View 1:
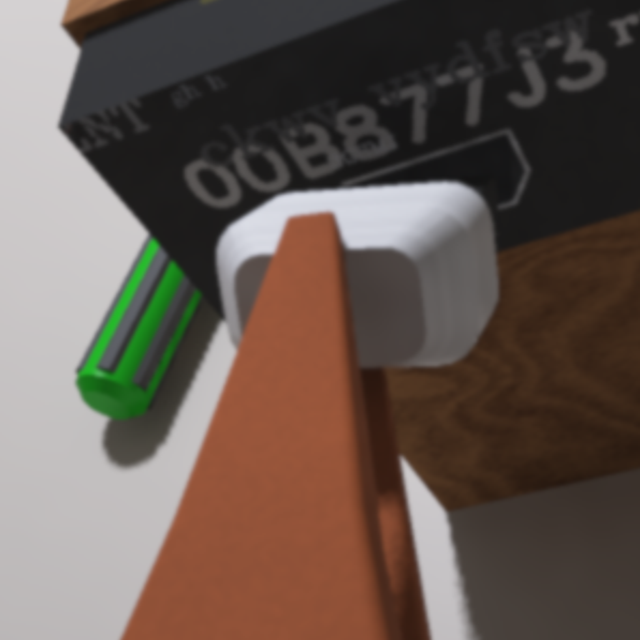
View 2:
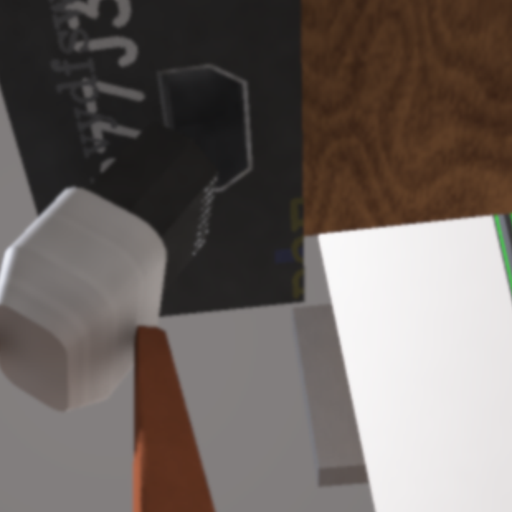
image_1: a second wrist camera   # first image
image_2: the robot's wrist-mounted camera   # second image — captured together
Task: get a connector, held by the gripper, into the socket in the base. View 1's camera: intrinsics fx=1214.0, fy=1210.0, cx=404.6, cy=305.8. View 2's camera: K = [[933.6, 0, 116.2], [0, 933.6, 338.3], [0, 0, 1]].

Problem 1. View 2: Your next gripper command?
Swing the connector's back end 34° right, pivoting on its tip. Roll it 13° counterclockwise, as seen from its back end. Move the connector 4.7 mm right and 2.3 mm toward the camera. Then slide it straight in.
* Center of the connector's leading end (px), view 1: (412, 224)
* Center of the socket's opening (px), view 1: (442, 189)
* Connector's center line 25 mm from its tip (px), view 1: (358, 278)
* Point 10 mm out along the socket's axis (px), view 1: (443, 244)
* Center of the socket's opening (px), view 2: (207, 132)
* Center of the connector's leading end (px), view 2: (180, 190)
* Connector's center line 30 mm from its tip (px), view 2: (58, 329)
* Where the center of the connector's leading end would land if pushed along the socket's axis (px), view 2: (177, 147)
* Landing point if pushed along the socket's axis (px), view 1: (412, 169)
